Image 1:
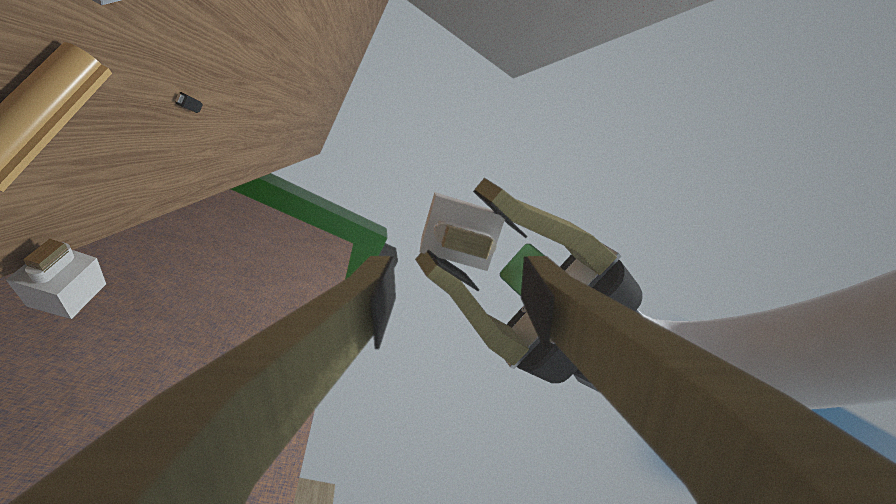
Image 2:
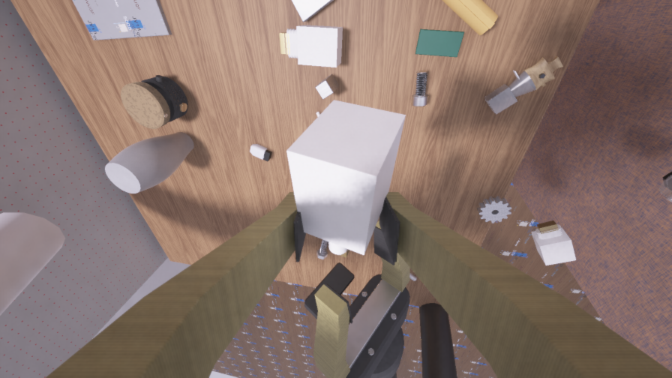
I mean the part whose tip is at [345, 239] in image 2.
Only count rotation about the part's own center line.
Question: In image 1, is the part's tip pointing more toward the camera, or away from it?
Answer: Toward
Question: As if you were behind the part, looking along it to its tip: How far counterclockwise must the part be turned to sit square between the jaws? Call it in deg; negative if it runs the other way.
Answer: 24
